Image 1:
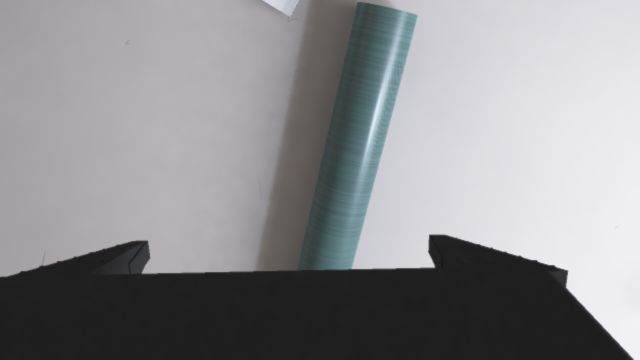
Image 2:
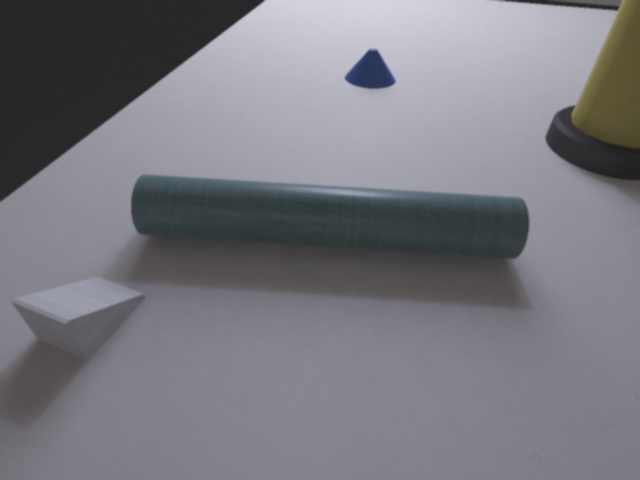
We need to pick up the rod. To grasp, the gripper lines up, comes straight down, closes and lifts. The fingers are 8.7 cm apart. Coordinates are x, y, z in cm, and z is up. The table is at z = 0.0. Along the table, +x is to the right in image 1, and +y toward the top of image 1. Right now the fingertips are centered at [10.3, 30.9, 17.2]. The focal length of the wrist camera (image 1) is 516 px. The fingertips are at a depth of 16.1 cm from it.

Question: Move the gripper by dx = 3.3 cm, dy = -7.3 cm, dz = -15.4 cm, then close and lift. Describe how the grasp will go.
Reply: It's held firmly, and lifts cleanly.

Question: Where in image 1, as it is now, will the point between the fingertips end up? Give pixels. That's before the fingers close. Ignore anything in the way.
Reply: [354, 251]
